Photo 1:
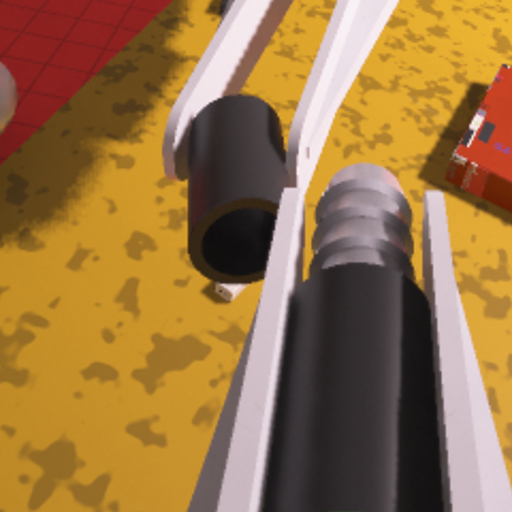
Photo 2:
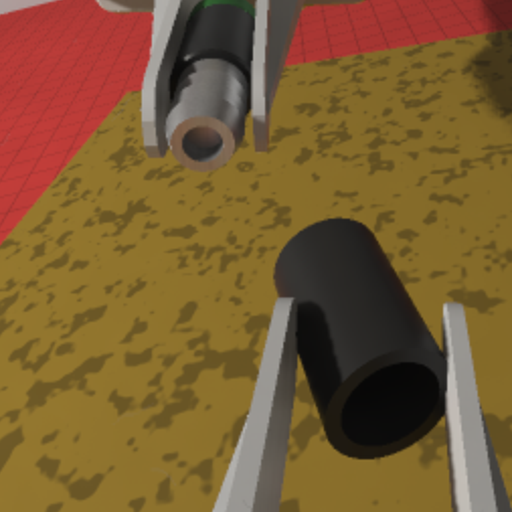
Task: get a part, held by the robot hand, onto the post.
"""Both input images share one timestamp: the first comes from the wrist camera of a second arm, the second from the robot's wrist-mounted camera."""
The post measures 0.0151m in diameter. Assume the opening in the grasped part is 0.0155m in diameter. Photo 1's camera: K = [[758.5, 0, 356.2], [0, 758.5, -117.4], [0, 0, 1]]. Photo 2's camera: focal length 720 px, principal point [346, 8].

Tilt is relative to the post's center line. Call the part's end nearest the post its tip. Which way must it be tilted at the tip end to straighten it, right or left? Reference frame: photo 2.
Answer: right
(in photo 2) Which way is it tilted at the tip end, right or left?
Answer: left
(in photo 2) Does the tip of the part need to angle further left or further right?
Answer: Further right
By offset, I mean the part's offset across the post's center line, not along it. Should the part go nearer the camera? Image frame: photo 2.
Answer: Yes
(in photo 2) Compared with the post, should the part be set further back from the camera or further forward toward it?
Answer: Further forward
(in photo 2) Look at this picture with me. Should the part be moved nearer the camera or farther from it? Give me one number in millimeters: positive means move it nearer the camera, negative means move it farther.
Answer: +19.1 mm
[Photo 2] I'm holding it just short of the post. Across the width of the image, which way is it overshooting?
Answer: To the right.
